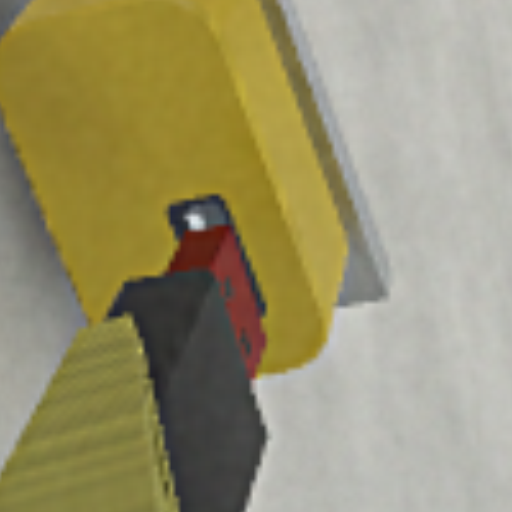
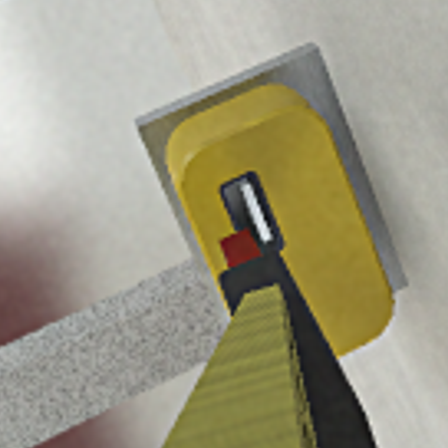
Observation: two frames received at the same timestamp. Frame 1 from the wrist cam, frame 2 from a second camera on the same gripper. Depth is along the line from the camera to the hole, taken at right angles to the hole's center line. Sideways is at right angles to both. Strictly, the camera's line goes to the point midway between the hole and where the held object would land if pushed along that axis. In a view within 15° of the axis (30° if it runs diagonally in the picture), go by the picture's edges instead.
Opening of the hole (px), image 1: (216, 260)
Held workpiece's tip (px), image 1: (226, 286)
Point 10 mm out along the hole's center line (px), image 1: (194, 320)
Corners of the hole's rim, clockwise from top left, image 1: (172, 210), (218, 200), (260, 310), (215, 318)
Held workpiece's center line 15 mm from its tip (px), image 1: (187, 380)
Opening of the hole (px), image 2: (252, 217)
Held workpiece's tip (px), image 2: (246, 269)
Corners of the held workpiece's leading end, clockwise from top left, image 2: (217, 239), (248, 226), (273, 298), (244, 311)
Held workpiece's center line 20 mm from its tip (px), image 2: (281, 346)
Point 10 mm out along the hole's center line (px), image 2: (266, 243)
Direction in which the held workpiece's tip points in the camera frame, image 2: [-0.26, -0.20, 0.95]
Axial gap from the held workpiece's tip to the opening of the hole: 9.5 mm
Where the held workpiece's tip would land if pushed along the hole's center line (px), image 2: (233, 242)
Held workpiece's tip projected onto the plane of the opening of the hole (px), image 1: (246, 230)
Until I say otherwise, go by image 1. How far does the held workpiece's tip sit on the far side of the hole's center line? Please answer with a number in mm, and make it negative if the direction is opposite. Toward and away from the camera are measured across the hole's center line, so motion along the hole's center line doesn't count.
-4.3
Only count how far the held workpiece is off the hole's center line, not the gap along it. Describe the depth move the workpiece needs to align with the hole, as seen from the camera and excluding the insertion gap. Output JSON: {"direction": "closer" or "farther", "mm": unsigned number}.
{"direction": "farther", "mm": 4.3}
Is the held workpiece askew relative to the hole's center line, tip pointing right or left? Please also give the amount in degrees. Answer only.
2° right
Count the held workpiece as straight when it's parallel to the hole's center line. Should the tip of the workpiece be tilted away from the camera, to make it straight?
No
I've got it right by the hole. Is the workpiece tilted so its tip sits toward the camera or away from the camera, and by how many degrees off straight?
Tip away from the camera, 3°
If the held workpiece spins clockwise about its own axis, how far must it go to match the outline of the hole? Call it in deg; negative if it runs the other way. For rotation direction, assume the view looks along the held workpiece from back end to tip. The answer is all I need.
-2
